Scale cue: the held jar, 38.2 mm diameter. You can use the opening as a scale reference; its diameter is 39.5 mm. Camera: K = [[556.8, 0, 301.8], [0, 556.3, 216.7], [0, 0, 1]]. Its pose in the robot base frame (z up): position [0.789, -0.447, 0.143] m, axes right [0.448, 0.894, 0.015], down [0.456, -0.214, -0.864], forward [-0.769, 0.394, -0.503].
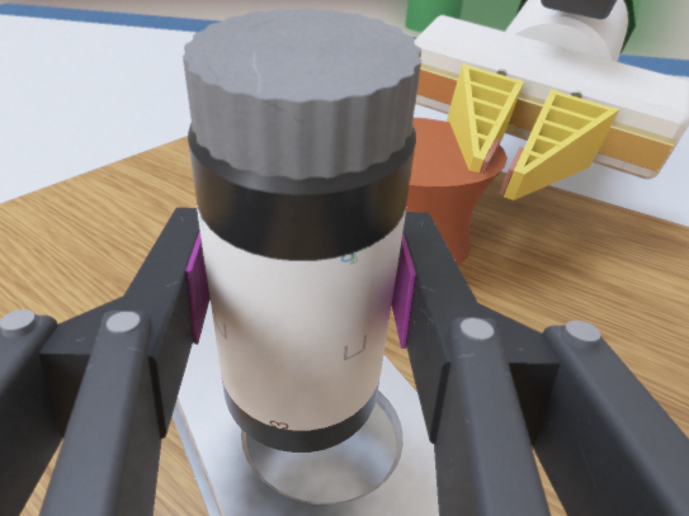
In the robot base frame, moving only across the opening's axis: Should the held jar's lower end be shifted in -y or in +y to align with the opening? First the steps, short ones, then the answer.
Move right ≈ 5.8 mm, along [0.48, 0.87, 0.00]
Move away from the camera ≈ -1.5 mm, along [-0.87, 0.48, 0.00]
y: 5.8 × 0.87 + -1.5 × 0.48 = 4.3 mm
=> +y
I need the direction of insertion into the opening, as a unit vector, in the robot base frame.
[0.00, 0.00, -1.00]
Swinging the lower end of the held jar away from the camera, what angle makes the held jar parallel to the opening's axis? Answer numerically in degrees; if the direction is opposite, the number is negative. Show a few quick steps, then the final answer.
Lower end at (300, 384)
50 mm back along its center line: (301, 231)
If it were straight, that would be at (303, 210)
The difference has a component of 18.5 px toward the camera
At about 2.55 px/mm, that's 18.5 / 2.55 = 7.3 mm
Its top leans asin(7.3 / 50) = 8° that way, so its lower end points away from the camera
=> -8
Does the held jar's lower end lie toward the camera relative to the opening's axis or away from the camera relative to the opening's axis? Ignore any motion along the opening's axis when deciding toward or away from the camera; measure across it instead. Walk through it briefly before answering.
Lower end at (300, 384), opening at (321, 428)
Gap along the axis ≈ 14.2 mm
Pushed straight in, it lands at (299, 422)
Its miss has a component of 4.6 px away from the camera
Scale that way ≈ 3.15 px/mm
Offset = 4.6 / 3.15 = 1.5 mm
=> Away
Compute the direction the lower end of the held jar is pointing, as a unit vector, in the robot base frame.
[-0.13, 0.07, -0.99]
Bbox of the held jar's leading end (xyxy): [232, 331, 368, 448]
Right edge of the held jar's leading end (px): (368, 387)
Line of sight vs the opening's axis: 39 degrees
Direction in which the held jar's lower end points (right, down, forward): [0.00, 0.78, 0.62]
